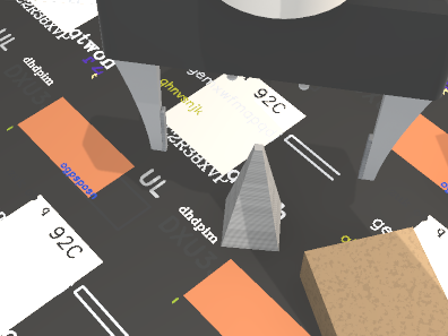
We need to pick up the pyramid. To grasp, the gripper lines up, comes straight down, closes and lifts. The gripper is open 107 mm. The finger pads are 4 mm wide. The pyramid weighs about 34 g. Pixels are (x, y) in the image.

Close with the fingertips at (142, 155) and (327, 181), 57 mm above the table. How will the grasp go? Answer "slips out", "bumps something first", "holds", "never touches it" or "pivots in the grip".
holds
